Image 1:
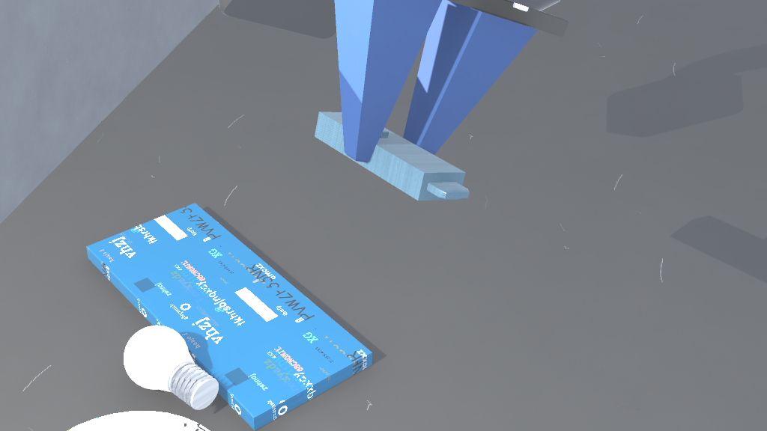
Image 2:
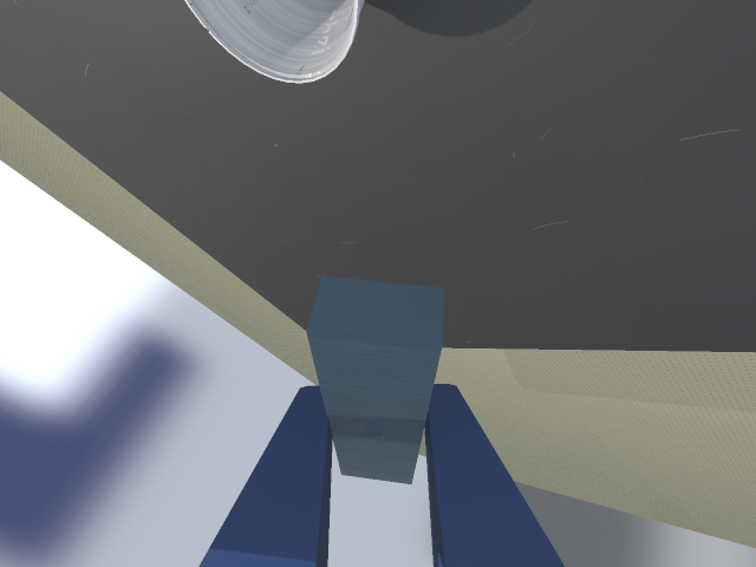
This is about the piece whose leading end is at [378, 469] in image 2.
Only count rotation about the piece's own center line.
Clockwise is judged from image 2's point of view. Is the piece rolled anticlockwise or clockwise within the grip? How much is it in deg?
8° clockwise

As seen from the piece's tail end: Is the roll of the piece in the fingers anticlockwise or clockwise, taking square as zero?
clockwise

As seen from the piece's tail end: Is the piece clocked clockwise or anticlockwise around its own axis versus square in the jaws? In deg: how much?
8° clockwise
